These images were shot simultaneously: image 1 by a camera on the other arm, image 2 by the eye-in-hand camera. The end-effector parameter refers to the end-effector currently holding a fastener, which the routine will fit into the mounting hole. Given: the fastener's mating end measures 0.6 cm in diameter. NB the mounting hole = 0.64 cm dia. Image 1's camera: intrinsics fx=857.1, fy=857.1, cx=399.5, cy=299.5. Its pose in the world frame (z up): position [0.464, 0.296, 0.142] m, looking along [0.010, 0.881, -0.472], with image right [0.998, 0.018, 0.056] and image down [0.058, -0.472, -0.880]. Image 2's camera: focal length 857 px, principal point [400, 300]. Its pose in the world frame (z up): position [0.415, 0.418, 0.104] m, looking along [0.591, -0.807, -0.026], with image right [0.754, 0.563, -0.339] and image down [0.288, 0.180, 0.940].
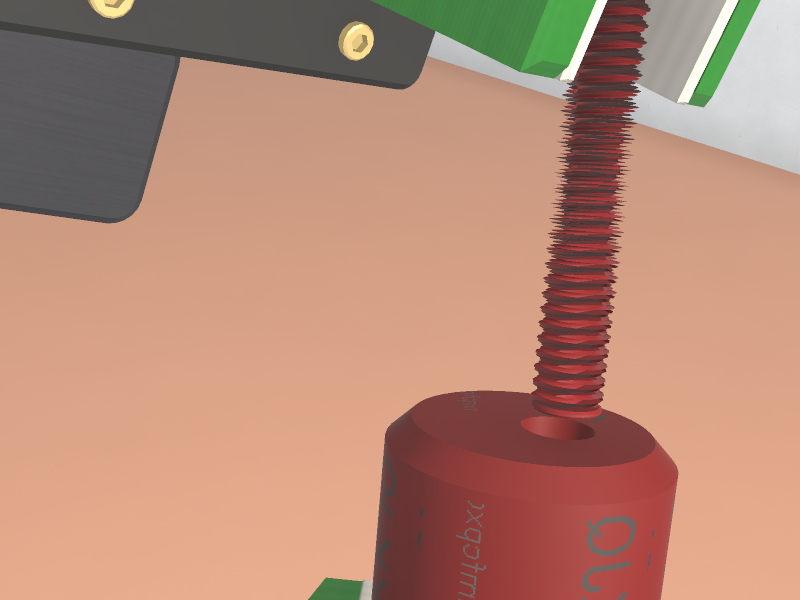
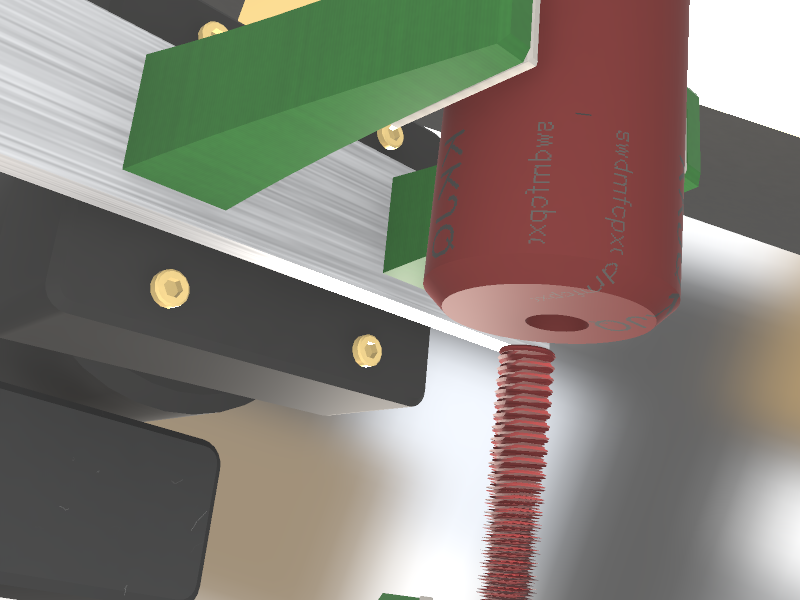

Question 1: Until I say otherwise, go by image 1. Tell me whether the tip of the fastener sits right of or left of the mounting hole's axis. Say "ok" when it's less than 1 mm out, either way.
ok
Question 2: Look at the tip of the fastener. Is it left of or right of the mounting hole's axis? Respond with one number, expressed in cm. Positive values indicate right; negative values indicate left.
0.04
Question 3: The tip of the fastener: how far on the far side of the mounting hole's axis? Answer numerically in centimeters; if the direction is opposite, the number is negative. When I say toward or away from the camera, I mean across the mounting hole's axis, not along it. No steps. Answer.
-0.34
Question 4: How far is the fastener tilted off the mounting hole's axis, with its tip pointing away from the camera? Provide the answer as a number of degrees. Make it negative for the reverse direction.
0
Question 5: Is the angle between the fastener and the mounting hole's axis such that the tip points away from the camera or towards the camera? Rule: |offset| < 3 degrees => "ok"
ok
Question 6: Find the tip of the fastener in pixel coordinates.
[565, 409]
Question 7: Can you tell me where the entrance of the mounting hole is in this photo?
[558, 427]
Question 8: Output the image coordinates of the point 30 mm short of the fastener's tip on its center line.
[608, 32]
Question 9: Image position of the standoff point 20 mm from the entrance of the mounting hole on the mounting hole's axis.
[584, 196]
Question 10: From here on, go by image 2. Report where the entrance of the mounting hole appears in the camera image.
[556, 323]
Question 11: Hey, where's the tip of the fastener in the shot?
[527, 351]
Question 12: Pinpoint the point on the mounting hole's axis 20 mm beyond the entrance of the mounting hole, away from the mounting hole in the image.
[542, 524]
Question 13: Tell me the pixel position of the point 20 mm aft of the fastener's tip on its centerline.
[510, 550]
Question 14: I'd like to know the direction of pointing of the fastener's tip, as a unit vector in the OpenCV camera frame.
[0.12, -0.95, 0.28]
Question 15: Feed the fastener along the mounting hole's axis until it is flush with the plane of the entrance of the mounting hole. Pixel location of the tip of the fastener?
[529, 326]
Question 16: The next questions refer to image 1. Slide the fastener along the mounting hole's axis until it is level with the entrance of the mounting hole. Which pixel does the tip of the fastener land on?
[561, 440]
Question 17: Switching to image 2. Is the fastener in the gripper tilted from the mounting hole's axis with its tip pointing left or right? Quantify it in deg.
0 degrees
